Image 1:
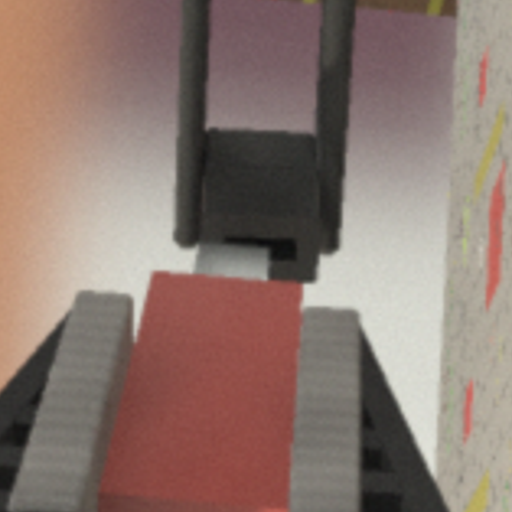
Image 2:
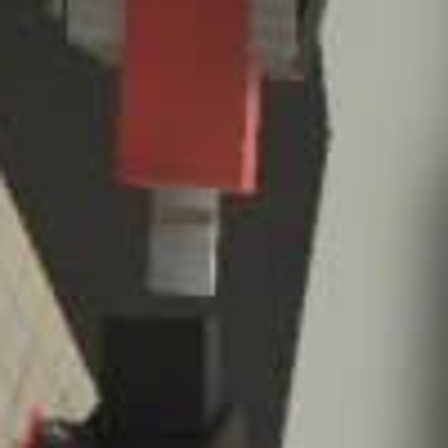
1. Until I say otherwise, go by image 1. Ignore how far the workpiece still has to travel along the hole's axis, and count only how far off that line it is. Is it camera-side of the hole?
Yes.
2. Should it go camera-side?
No.
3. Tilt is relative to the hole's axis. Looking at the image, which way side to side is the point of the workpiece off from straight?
Right
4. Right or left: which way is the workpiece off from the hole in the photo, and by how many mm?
Left, 2.9 mm
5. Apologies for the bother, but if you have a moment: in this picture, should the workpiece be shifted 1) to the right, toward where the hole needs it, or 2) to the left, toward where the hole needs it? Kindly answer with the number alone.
1
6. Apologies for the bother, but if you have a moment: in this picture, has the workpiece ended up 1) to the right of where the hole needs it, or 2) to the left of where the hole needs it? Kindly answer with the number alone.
2
